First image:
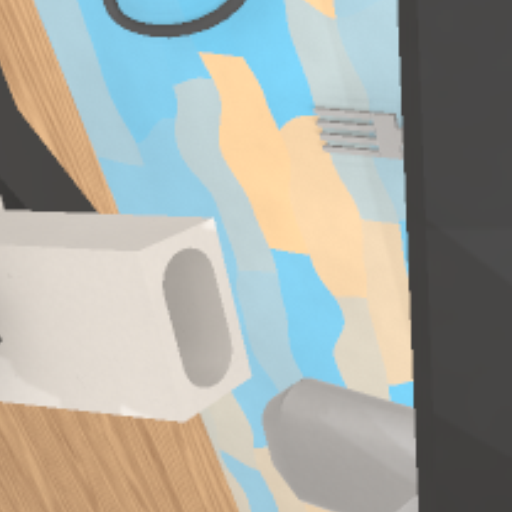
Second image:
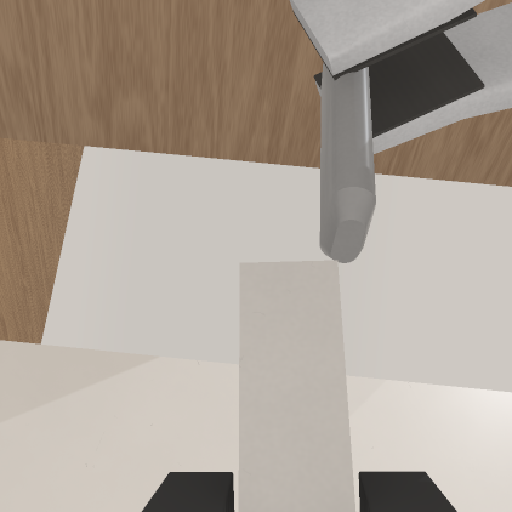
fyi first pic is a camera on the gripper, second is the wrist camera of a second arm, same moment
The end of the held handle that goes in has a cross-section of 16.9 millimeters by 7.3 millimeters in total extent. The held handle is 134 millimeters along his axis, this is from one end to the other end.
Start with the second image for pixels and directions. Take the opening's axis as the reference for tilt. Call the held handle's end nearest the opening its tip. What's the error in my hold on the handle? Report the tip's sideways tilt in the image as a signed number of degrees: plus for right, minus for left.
-3°

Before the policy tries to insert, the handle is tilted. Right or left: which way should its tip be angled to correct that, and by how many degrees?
Right, 3 degrees

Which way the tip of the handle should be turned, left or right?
It should be turned to the right.

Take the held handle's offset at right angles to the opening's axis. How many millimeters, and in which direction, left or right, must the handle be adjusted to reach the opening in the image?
9.2 mm, left

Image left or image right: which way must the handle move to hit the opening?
Image left

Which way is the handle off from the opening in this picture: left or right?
right

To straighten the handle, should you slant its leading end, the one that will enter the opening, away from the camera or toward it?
away

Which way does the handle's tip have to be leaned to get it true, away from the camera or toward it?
Away

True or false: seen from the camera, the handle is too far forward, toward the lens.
False

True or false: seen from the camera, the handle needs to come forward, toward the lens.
True
